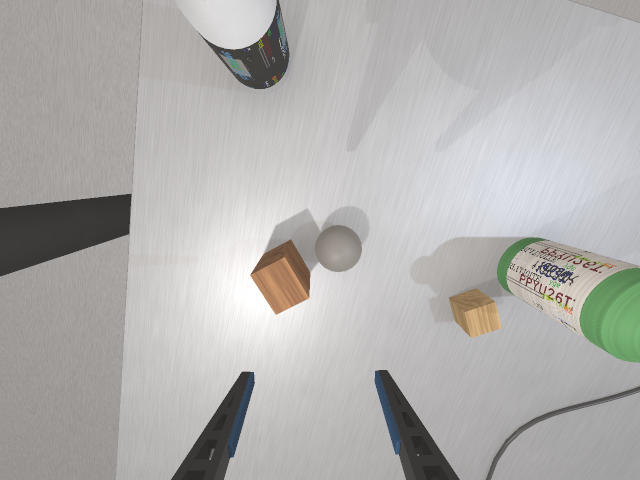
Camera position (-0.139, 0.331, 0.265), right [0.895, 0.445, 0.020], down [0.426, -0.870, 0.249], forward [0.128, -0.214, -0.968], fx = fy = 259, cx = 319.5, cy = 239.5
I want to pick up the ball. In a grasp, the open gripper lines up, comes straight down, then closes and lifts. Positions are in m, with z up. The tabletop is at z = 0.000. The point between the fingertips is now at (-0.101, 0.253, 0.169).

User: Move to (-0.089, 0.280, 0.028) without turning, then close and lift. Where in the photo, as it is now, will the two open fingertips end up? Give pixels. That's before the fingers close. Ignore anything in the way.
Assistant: (310, 247) and (366, 247)

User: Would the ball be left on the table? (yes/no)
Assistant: no

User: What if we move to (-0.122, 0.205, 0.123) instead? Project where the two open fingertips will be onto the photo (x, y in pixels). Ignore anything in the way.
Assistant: (211, 366) and (294, 365)

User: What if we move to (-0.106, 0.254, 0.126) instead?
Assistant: (263, 317) and (351, 316)

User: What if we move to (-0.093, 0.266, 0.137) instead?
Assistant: (290, 318) and (385, 318)
